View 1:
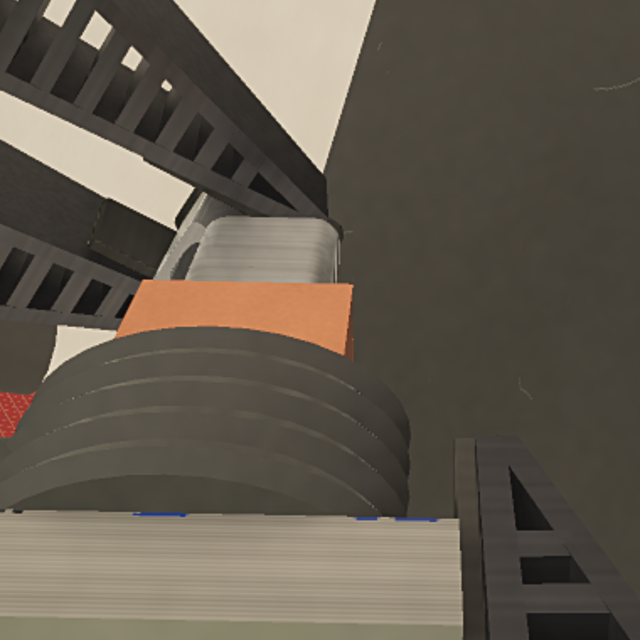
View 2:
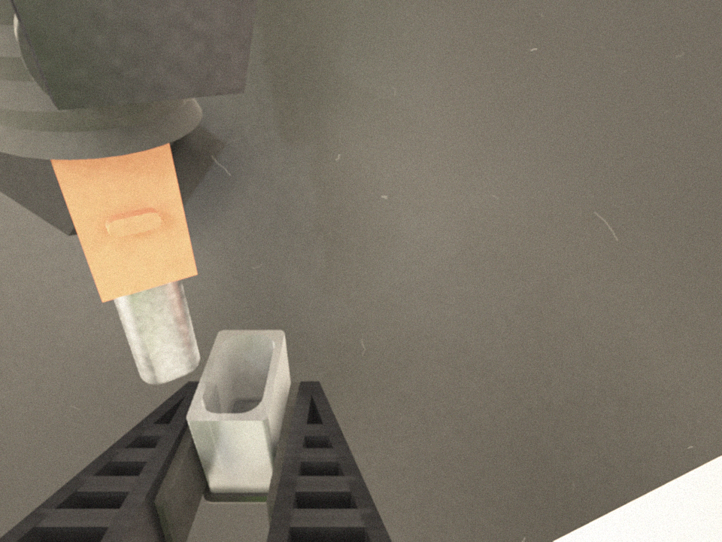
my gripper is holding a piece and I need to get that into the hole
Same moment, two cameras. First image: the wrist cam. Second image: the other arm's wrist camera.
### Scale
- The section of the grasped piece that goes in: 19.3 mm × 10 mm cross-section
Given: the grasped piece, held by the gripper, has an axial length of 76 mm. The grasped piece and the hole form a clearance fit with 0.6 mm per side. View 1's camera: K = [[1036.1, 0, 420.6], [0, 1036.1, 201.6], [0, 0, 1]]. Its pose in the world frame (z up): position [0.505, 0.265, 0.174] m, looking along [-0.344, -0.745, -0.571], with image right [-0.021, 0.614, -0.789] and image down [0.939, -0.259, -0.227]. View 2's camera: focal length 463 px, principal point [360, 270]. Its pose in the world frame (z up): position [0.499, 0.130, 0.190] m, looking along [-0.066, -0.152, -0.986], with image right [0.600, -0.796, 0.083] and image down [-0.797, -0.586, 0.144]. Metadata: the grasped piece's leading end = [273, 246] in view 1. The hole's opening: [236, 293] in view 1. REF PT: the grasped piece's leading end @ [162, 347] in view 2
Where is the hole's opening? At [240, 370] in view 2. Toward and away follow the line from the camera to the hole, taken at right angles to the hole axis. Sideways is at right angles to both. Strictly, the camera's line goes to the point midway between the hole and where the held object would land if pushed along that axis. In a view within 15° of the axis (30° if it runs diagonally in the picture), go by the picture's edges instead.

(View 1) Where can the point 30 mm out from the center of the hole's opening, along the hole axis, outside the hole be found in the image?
[196, 406]
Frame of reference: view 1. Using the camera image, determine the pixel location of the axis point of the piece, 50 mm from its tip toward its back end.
[207, 476]
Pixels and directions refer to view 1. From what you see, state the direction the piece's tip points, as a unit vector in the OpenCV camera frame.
[0.00, -0.43, 0.90]
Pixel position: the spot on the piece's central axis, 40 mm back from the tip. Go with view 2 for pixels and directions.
[99, 132]
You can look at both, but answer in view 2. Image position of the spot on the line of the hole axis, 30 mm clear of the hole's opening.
[212, 236]
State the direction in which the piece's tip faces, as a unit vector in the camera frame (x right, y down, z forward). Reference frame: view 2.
[-0.02, 0.84, 0.55]
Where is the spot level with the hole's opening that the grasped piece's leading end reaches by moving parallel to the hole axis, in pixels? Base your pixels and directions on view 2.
[170, 372]
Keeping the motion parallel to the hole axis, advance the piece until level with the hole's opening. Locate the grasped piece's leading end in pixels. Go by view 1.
[279, 227]
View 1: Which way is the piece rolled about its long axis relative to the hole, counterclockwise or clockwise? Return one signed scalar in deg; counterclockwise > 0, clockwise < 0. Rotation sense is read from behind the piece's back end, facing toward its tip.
33
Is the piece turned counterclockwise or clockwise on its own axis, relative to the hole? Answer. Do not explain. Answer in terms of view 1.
counterclockwise
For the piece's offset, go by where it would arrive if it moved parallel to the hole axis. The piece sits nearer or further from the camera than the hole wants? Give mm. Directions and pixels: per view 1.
Nearer, 13.1 mm.
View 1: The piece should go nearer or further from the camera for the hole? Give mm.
Further, 13.1 mm.
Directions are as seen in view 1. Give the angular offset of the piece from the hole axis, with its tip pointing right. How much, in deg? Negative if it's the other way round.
-1
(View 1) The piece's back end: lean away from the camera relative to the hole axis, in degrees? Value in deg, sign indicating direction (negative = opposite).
1
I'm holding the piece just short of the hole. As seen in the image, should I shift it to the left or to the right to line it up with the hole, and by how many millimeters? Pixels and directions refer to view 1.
To the left, 3.0 mm
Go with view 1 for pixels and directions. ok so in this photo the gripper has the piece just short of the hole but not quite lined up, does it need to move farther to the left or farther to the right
farther to the left
